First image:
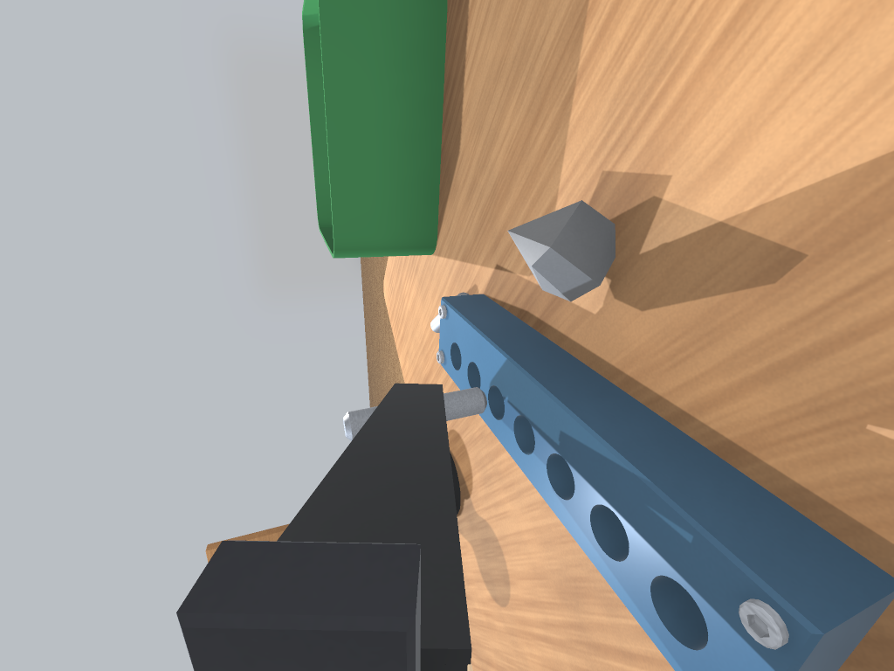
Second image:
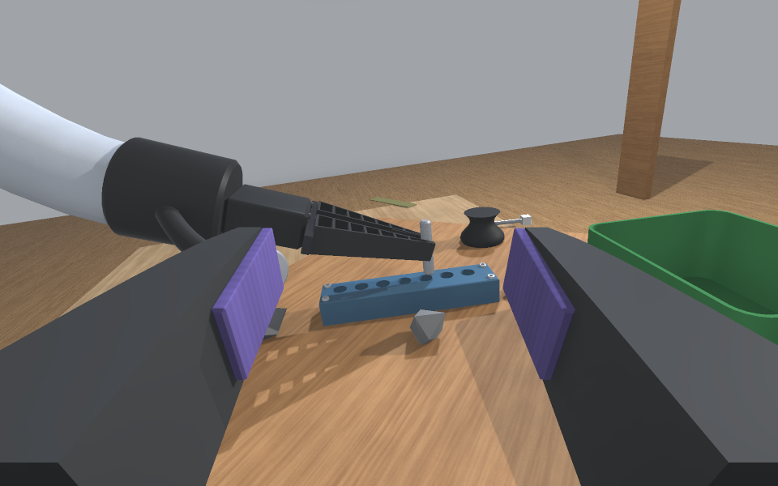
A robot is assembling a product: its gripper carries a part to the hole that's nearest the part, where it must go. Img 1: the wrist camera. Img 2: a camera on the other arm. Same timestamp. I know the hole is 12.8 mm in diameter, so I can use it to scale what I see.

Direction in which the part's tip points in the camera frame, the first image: [0.93, -0.13, 0.33]
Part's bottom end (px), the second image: [429, 273]
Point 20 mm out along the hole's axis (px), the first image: [445, 412]
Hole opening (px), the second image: [425, 277]
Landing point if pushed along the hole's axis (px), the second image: [429, 277]
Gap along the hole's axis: 3.4 mm
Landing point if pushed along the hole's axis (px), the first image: [491, 397]
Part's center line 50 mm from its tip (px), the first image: [345, 427]
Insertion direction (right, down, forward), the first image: [0.93, -0.10, 0.35]
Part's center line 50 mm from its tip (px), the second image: [425, 220]

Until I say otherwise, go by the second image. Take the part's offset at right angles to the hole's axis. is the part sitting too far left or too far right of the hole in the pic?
too far right

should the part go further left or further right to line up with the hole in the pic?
further left

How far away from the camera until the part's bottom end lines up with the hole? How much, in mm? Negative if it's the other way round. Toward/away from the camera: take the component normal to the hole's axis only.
-0.7

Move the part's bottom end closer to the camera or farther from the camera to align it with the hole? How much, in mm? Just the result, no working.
Closer, 0.7 mm
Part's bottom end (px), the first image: [483, 399]
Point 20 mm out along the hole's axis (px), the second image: [423, 257]
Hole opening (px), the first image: [496, 402]

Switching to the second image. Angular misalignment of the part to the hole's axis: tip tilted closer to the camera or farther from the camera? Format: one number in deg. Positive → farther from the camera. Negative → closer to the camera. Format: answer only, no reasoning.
-2
